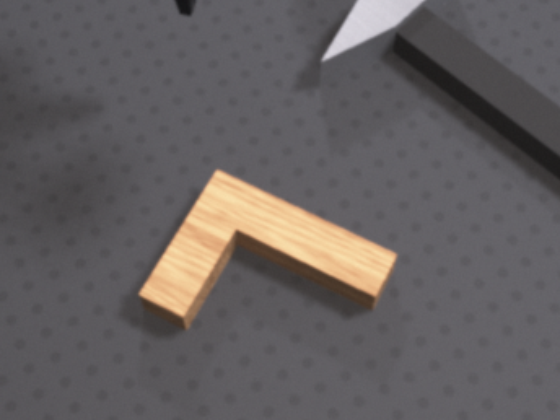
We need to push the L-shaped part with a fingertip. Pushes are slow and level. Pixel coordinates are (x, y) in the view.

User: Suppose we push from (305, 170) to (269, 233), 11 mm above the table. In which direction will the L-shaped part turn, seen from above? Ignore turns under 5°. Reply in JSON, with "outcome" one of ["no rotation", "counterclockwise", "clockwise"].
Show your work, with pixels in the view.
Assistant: In the view, it goes mostly down.
The center of mass is at (258, 249).
The push's line passes through the center of mass.
Pushing down, through the center of mass, slides it with almost no turn.
Answer: {"outcome": "no rotation"}
